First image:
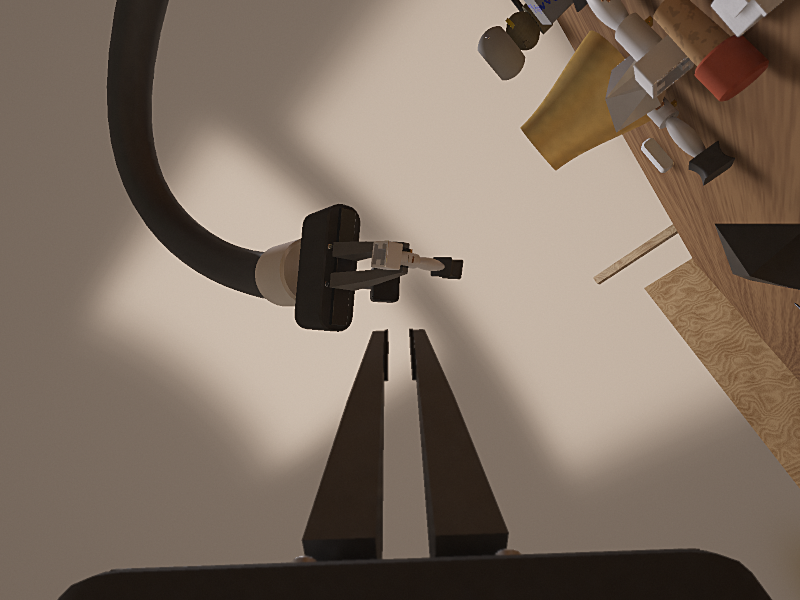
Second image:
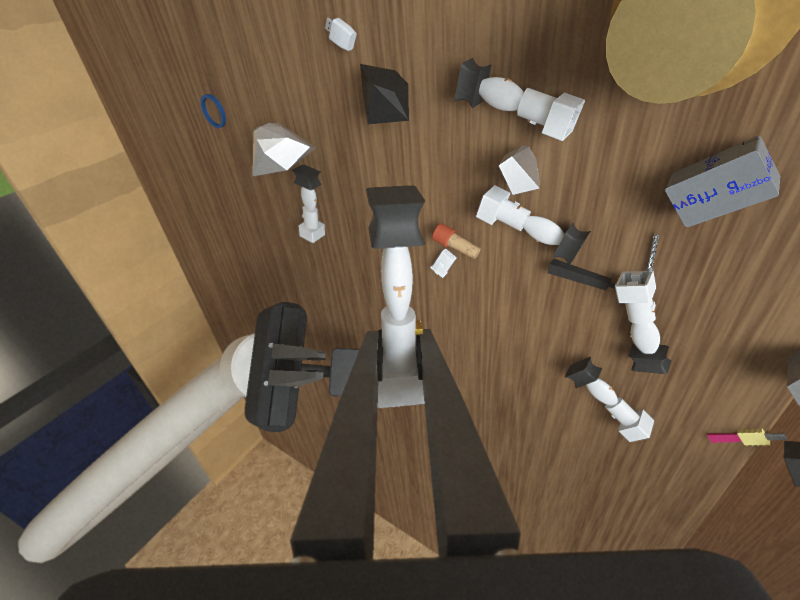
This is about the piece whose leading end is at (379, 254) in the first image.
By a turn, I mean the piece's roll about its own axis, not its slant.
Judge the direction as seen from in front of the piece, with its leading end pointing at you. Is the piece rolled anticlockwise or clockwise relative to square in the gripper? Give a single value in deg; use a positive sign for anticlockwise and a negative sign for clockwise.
-5
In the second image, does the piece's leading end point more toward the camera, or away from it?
away
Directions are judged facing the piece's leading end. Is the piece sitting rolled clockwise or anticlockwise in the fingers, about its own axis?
clockwise
